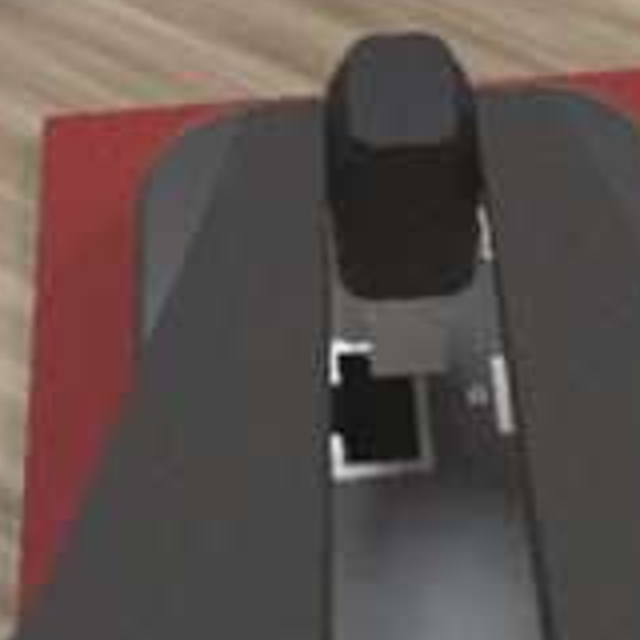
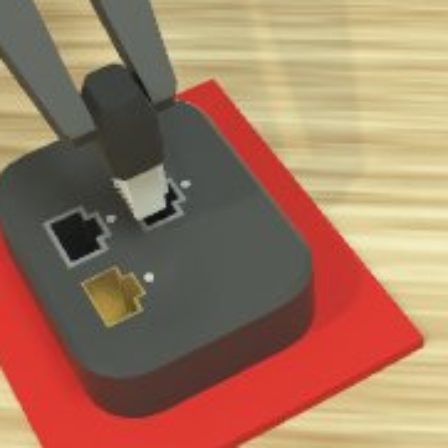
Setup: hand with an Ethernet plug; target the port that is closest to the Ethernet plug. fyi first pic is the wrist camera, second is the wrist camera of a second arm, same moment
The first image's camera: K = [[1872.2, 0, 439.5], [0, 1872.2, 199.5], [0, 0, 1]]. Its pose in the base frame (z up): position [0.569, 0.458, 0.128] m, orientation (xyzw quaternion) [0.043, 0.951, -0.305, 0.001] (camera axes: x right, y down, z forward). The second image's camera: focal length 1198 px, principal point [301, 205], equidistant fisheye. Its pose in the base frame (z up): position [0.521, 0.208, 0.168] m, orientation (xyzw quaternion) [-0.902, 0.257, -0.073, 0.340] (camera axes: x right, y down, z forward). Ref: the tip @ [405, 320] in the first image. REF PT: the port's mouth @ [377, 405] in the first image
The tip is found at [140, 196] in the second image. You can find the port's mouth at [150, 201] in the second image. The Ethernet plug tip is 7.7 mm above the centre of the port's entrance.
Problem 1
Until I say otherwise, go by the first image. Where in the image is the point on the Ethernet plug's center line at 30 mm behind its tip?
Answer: [401, 110]
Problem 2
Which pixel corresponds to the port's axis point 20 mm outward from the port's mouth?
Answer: [364, 288]
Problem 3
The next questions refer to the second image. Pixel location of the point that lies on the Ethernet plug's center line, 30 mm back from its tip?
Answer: [114, 95]
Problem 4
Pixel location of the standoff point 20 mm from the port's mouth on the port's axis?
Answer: [136, 136]
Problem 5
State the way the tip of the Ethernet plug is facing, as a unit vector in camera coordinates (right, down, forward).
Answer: [0.06, 0.63, 0.78]
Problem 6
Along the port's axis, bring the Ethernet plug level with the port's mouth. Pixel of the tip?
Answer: [145, 220]
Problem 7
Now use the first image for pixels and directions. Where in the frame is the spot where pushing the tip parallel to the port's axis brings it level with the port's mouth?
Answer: [408, 363]
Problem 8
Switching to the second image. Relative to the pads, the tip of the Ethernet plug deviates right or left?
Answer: right
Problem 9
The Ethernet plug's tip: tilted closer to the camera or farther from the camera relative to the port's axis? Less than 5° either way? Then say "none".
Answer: none
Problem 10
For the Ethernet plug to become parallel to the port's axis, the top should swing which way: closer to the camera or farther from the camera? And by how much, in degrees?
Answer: farther, 1°
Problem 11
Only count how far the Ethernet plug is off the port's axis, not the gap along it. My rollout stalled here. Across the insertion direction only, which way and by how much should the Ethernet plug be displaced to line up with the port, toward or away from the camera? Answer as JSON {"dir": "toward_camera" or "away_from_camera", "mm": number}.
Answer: {"dir": "away_from_camera", "mm": 5}
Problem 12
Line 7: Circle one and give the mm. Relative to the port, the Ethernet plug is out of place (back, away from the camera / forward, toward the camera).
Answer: Forward, toward the camera, 5 mm
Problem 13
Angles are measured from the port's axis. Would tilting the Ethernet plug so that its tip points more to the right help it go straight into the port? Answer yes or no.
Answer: no
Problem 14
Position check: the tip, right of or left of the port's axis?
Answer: left
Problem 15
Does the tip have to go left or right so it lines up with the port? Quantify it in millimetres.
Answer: right, 2 mm
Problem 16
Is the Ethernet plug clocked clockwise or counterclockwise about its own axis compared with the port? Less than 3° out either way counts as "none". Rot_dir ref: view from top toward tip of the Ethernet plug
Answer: none
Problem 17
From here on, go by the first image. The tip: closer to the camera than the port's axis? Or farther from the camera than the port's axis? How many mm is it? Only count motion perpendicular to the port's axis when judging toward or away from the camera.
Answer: farther, 4 mm
